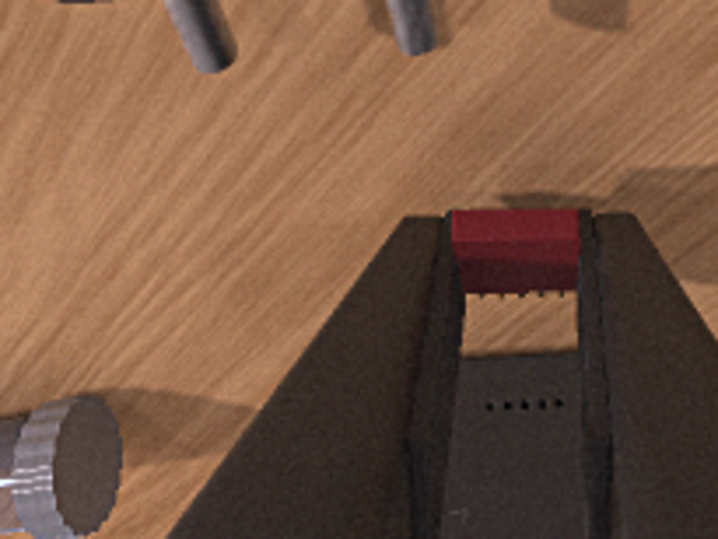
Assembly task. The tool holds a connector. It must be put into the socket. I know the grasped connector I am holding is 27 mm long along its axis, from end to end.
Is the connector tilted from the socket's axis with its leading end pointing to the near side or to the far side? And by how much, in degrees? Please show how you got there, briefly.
Leading end at (521, 294)
20 mm back along its center line: (517, 244)
If it were straight, that would be at (519, 210)
The difference has a component of 31.6 px to the near side
At about 7.71 px/mm, that's 31.6 / 7.71 = 4.1 mm
Its rear end leans asin(4.1 / 20) = 12° that way, so its leading end points to the far side
Answer: 12° to the far side
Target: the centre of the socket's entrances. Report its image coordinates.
(525, 404)
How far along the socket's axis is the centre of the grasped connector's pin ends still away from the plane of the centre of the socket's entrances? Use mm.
33.1 mm
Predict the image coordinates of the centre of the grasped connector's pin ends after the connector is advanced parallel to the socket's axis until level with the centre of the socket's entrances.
(524, 401)
